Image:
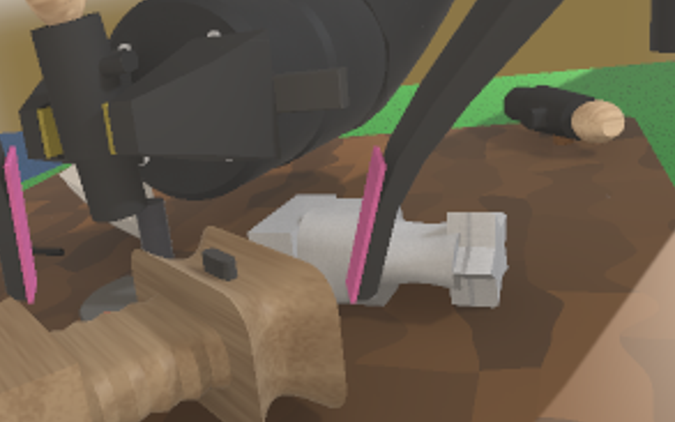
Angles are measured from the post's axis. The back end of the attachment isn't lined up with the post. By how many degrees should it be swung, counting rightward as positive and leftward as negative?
+4.9°
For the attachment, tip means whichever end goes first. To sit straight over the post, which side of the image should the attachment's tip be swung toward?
Left
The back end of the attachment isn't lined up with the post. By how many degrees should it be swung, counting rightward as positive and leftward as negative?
+4.9°
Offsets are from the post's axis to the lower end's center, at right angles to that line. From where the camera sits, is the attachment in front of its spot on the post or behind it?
in front
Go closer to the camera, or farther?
Farther.
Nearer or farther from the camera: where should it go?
farther
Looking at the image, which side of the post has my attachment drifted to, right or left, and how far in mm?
Left, 9 mm
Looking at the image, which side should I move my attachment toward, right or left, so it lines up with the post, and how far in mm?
Right, 9 mm
